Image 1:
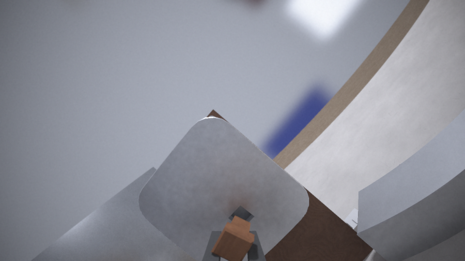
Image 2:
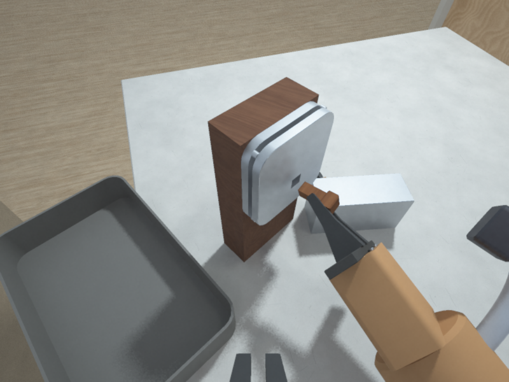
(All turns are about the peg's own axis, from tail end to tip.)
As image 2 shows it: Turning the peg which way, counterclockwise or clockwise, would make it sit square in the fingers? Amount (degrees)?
Counterclockwise, 27 degrees
